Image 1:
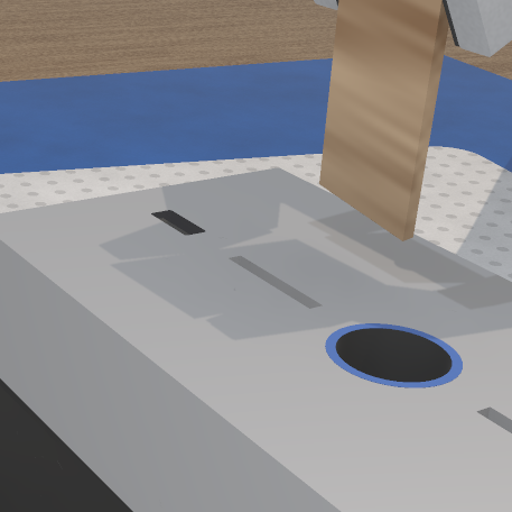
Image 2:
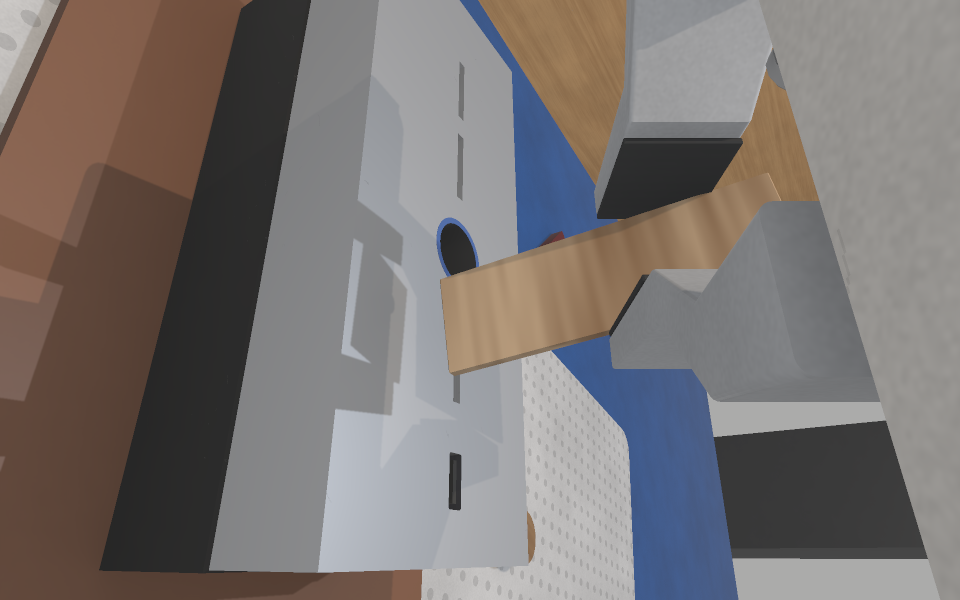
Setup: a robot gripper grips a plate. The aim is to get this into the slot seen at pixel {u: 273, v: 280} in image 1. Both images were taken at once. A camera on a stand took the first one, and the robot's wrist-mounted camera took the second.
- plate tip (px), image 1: (364, 210)
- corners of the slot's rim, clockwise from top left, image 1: (228, 258), (240, 255), (323, 305), (309, 308)
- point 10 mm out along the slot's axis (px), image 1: (280, 227)
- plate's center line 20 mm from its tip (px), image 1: (378, 109)
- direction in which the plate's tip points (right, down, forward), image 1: [0.02, 0.80, 0.60]
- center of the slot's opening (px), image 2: (457, 357)
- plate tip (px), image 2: (446, 326)
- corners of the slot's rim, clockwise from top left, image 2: (454, 314), (460, 317), (459, 403), (453, 401)
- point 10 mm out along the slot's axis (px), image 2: (491, 350)
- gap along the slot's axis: 10 mm
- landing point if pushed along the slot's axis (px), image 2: (409, 335)
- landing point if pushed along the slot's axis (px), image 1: (356, 262)
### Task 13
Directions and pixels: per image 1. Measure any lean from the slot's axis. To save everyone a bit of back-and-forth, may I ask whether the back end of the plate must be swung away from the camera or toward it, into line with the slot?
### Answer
Away
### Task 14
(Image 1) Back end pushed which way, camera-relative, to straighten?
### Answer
Away from the camera.
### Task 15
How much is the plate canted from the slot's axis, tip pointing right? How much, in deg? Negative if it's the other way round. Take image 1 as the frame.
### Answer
1.3
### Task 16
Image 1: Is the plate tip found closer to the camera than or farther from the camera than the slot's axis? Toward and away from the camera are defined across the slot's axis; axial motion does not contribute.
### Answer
farther
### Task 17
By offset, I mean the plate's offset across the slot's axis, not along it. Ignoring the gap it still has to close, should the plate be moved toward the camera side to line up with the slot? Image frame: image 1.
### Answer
Yes
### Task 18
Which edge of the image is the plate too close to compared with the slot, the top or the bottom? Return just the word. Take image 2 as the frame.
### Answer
top
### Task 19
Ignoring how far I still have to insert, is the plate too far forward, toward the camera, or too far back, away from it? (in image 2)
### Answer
It's too far forward.
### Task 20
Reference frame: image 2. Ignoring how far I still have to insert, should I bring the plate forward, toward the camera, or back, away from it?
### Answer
I should bring it back.
